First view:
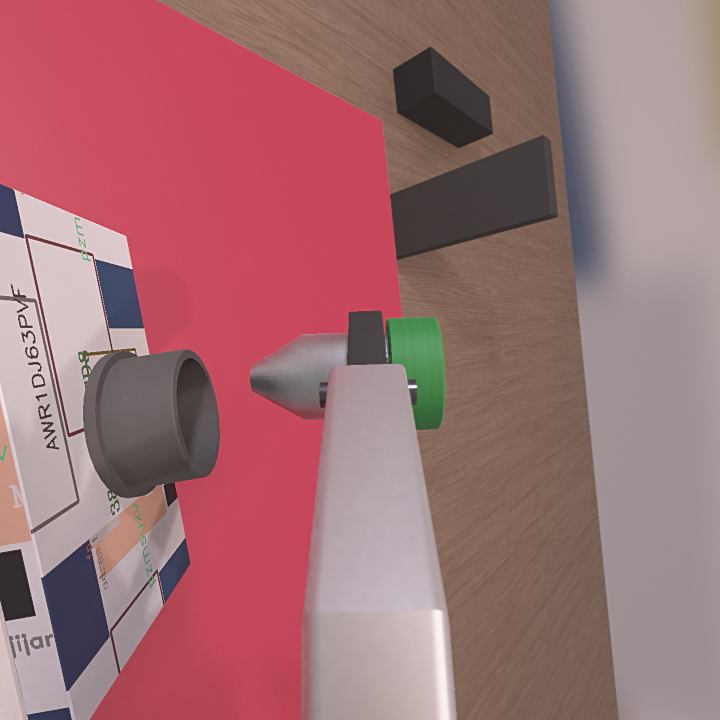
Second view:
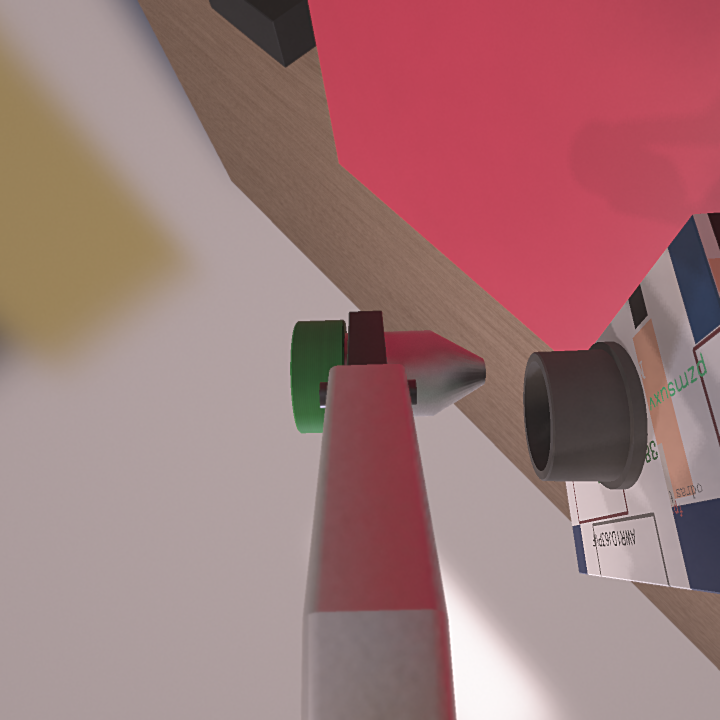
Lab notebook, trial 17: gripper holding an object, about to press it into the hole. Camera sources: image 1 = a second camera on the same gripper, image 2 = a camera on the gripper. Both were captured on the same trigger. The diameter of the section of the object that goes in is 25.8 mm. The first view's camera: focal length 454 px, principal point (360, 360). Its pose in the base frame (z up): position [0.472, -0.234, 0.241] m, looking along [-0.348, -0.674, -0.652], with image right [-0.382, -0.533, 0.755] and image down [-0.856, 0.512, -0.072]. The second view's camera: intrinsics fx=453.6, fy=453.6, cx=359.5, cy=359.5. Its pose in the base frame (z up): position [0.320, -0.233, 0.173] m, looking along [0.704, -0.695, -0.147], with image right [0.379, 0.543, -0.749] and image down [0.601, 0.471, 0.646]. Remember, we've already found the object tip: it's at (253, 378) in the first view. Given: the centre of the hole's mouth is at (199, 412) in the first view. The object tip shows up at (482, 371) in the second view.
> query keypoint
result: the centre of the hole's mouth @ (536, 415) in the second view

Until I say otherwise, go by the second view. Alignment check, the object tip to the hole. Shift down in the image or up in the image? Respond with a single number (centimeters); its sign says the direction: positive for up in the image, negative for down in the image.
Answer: -1.3

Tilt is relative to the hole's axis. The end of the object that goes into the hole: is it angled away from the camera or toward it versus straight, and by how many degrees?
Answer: Away from the camera, 8°

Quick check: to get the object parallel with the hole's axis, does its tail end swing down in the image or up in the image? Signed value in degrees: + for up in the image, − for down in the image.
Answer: 0

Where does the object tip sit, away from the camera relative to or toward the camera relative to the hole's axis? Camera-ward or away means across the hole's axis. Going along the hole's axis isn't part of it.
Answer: away

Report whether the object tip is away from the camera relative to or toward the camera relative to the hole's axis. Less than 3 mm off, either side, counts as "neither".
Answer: away
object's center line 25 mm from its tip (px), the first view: (335, 376)
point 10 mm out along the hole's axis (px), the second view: (498, 416)
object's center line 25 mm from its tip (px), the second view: (399, 373)
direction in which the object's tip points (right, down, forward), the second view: [1.00, -0.03, -0.02]
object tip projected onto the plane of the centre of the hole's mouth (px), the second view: (525, 369)
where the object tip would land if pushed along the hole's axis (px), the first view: (212, 385)
